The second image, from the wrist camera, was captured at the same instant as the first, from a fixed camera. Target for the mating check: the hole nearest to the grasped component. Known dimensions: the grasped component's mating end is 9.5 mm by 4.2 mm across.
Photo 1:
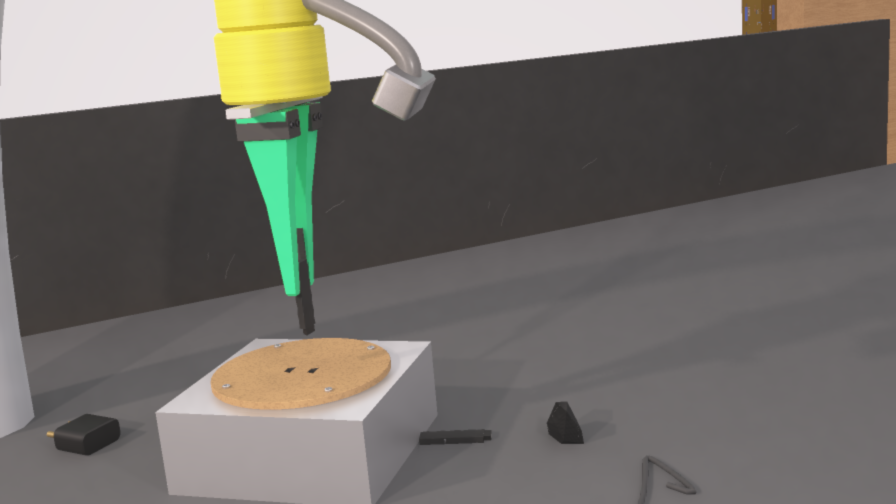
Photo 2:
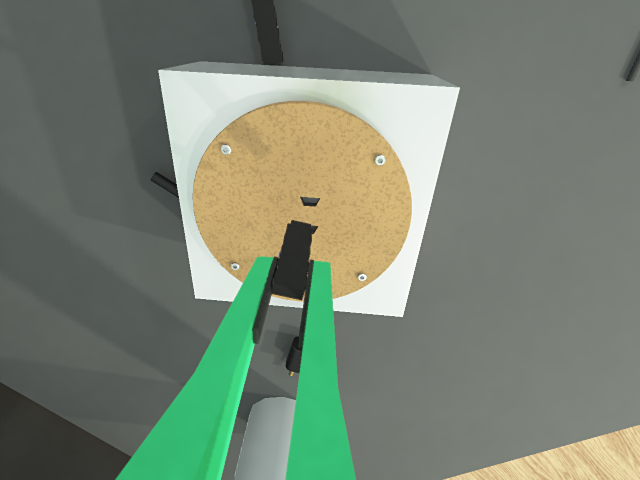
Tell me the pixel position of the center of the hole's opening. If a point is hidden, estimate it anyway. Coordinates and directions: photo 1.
x=312, y=370
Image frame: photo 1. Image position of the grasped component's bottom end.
x=308, y=333
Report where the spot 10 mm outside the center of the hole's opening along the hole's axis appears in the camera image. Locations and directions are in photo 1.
x=310, y=356
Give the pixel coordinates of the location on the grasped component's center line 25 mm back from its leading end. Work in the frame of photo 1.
x=303, y=297
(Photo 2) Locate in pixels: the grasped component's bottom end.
x=300, y=225
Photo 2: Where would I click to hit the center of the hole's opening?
x=309, y=201
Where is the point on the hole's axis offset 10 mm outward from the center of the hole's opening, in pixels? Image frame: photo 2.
x=308, y=209
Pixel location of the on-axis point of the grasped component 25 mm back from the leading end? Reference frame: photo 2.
x=295, y=253
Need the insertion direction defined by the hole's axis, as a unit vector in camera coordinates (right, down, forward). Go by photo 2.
[0.08, -0.51, 0.85]
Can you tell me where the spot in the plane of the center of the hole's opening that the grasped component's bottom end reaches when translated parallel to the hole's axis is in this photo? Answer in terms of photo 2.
x=305, y=202
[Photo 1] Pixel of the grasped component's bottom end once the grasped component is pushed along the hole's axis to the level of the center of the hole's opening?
x=312, y=369
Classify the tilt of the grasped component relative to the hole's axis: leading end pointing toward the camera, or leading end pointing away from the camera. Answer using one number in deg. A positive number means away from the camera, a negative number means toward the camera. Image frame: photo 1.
1
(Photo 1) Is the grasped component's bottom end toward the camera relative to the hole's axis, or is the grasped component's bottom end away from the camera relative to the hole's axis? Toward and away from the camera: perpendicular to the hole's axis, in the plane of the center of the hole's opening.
away
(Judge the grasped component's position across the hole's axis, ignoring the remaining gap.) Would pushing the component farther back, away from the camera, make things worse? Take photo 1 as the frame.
Yes
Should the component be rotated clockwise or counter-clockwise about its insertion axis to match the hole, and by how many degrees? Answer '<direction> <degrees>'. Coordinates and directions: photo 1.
counter-clockwise 10
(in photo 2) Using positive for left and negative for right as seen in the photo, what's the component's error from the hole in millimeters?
+2.3 mm
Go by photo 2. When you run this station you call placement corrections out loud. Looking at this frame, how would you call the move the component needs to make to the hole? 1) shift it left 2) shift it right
2
